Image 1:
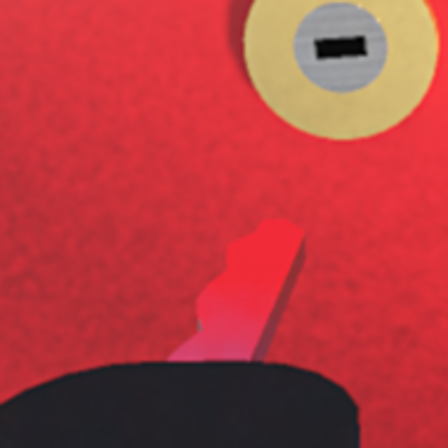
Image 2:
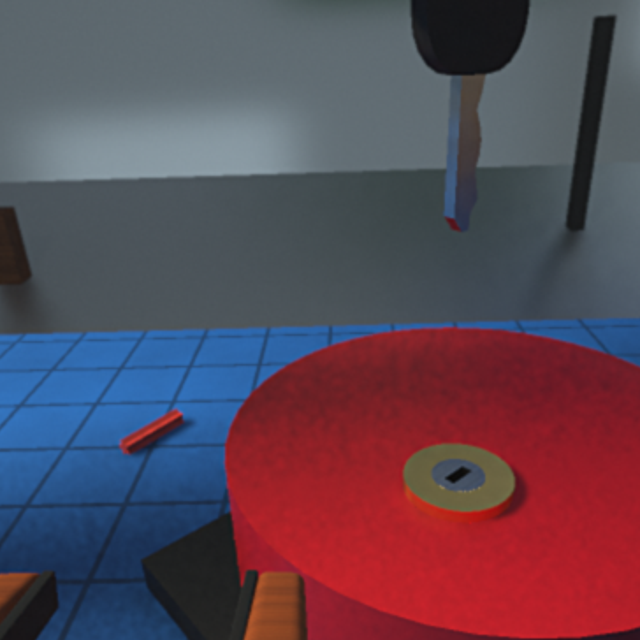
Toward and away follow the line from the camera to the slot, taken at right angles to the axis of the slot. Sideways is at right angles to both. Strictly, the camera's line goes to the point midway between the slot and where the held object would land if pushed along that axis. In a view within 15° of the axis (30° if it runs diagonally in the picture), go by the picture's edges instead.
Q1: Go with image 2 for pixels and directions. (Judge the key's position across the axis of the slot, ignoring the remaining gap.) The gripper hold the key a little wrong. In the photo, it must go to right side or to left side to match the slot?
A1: Right side
